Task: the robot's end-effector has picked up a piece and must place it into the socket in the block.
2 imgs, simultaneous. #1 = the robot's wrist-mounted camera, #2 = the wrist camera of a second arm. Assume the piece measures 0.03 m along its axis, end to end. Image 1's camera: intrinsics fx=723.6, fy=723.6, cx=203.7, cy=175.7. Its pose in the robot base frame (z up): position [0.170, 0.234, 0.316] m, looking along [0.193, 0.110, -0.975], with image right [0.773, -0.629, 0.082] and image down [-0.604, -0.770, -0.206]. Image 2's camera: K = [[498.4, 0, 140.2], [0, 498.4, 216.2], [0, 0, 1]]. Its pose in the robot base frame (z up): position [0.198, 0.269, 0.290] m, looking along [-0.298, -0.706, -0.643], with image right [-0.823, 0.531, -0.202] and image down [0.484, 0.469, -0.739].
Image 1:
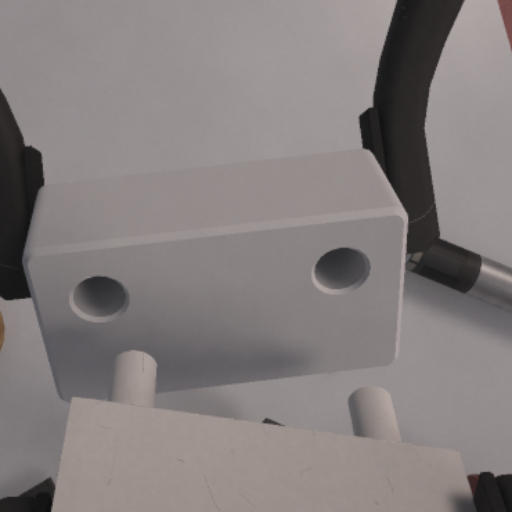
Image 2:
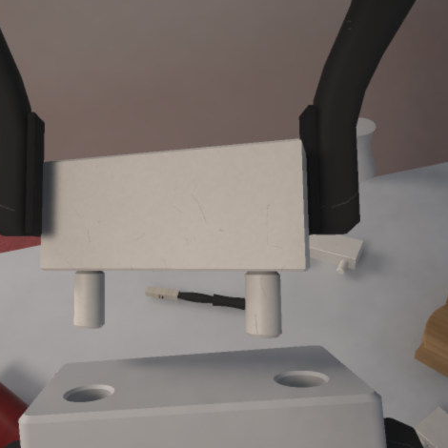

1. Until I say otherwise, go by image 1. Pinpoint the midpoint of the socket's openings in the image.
[220, 285]
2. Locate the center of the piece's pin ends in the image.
[254, 379]
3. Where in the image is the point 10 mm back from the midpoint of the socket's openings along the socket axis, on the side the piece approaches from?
[228, 339]
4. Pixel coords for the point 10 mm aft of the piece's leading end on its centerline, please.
[258, 447]
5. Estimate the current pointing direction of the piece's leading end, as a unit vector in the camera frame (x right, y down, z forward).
[0.00, -0.58, 0.81]
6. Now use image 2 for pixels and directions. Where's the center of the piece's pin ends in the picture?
[170, 331]
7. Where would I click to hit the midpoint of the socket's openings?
[193, 385]
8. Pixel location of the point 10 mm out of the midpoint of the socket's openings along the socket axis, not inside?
[186, 318]
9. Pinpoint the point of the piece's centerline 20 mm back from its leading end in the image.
[169, 215]
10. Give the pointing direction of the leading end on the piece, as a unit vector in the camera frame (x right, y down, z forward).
[0.00, 1.00, -0.10]
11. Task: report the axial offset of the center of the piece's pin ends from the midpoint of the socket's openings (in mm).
5.8
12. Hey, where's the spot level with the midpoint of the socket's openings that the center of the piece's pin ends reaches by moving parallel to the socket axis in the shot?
[173, 365]
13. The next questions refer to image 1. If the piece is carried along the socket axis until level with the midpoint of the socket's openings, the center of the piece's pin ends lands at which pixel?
[248, 347]
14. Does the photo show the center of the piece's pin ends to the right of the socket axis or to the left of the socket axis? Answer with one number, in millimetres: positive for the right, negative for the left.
2.3
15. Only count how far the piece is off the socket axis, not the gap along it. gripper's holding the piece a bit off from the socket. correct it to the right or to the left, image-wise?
to the left
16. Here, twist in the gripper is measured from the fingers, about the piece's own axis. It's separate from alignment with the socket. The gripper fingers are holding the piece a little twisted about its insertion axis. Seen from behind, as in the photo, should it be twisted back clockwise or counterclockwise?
Counterclockwise
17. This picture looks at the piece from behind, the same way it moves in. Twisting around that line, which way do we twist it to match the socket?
Counterclockwise.
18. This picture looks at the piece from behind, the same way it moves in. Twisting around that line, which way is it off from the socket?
Clockwise.
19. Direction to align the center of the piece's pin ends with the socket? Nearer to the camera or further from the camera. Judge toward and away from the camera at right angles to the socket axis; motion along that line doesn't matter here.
Nearer
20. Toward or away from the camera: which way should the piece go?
Toward the camera
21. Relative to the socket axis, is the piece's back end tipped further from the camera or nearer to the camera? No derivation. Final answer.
Further
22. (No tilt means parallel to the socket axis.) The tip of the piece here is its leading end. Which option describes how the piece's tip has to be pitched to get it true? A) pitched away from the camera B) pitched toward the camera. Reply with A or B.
A
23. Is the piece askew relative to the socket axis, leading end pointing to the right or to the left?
Right
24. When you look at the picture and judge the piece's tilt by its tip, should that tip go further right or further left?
The tip should go further left.
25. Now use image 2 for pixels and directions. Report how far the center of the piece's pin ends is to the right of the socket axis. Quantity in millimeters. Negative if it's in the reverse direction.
-2.8
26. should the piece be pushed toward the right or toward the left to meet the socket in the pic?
toward the right
